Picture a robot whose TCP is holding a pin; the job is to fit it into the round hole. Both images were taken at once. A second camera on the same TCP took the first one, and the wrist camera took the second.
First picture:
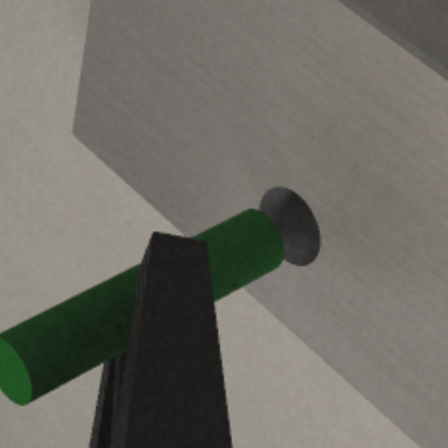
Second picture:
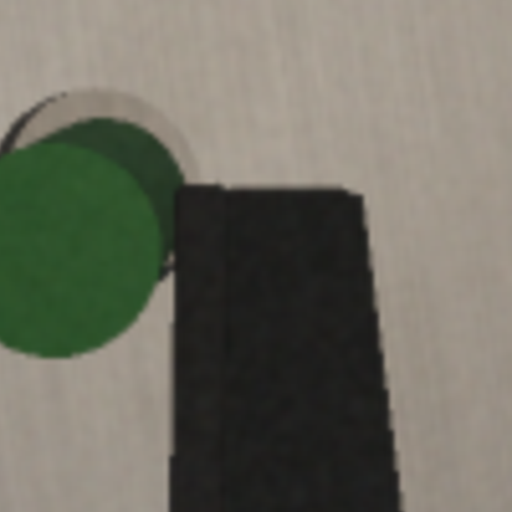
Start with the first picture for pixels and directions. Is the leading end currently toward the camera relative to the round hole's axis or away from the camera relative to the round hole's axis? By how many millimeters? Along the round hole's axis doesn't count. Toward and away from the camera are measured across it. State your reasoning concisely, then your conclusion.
Leading end at [260, 239], round hole at [289, 226]
Gap along the axis ≈ 4.5 mm
Pushed straight in, it lands at [291, 223]
Its miss has a component of 3.1 px toward the camera
Scale that way ≈ 6.16 px/mm
Offset = 3.1 / 6.16 = 0.5 mm
Answer: Toward, 0.5 mm
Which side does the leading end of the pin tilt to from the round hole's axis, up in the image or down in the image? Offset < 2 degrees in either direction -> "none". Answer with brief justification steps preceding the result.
Leading end at [260, 239]
30 mm back along its center line: [17, 366]
If it were straight, that would be at [17, 364]
The difference has a component of 2.0 px down in the image
At about 11.43 px/mm, that's 2.0 / 11.43 = 0.2 mm
Its tail end leans asin(0.2 / 30) = 0° that way
Answer: none
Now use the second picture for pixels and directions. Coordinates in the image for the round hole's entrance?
[94, 196]
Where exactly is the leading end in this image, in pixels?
[102, 202]
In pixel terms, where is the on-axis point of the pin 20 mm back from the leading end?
[73, 231]
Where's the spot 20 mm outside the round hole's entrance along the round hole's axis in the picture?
[68, 221]
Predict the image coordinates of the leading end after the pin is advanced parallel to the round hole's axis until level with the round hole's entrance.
[107, 198]
